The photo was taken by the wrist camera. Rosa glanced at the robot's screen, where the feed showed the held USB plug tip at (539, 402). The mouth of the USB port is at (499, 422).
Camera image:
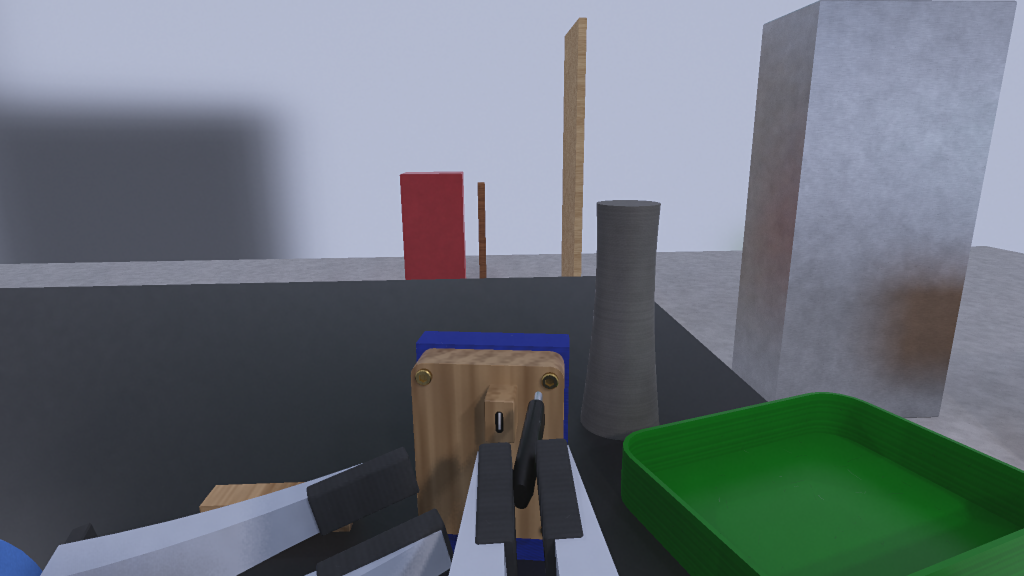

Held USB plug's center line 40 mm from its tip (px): (524, 477)
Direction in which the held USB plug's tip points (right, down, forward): [0.15, -0.30, 0.94]
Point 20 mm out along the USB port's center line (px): (492, 451)
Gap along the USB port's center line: 13.7 mm
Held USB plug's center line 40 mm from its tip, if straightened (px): (532, 469)
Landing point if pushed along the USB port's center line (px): (540, 385)
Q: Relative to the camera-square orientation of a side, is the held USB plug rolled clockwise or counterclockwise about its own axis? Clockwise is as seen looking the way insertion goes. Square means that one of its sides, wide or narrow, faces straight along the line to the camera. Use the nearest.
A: Counterclockwise
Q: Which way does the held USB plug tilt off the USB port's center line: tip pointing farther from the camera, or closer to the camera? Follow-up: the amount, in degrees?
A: Closer, 4 degrees
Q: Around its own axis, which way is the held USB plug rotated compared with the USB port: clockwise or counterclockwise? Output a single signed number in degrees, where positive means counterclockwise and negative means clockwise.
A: 2
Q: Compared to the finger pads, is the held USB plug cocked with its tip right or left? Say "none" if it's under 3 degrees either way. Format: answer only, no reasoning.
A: Right
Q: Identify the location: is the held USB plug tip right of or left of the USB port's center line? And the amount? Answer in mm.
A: Right, 12.5 mm
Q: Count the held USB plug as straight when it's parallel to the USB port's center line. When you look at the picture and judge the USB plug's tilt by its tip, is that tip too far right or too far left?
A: The tip is too far right.
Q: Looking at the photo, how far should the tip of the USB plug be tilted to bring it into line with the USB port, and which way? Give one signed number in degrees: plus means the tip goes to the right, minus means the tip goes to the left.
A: -2°
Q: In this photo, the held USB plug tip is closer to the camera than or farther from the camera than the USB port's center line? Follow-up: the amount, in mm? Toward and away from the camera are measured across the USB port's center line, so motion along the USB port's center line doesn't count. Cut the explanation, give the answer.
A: Closer, 17.4 mm
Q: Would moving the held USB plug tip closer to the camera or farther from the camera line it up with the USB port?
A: Farther
